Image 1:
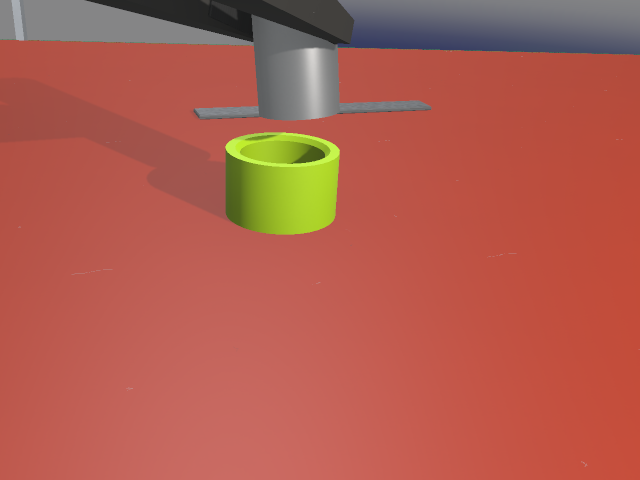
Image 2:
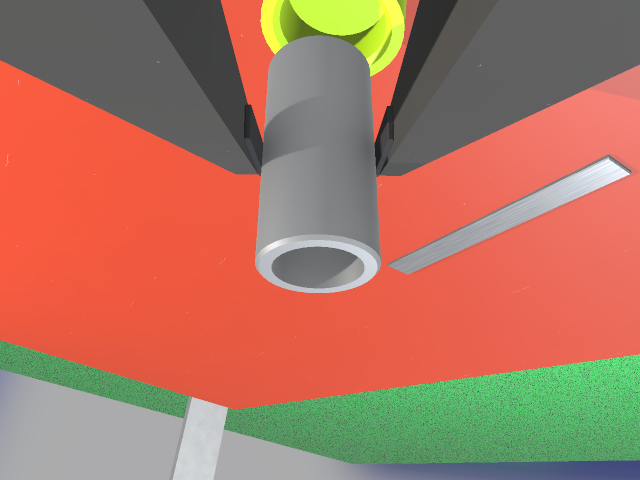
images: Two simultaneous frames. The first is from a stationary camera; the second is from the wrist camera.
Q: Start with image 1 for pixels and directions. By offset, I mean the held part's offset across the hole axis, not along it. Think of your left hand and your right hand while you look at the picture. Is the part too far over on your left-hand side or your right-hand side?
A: It's too far over on the right-hand side.
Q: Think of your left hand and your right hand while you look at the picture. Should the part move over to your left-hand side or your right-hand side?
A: It should move over to the left-hand side.
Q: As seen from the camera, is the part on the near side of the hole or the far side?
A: far
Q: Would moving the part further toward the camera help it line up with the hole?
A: Yes
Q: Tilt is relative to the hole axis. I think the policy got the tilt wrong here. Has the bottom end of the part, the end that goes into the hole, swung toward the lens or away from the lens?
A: toward
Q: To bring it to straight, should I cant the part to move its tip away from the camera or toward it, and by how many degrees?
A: Tip away from the camera, 4°
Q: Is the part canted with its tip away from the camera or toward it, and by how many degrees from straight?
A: Tip toward the camera, 4°
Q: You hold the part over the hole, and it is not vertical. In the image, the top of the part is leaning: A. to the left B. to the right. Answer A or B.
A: A
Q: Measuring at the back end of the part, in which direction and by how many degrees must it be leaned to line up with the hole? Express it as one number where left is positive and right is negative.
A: -6°
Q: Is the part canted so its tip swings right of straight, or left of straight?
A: Right
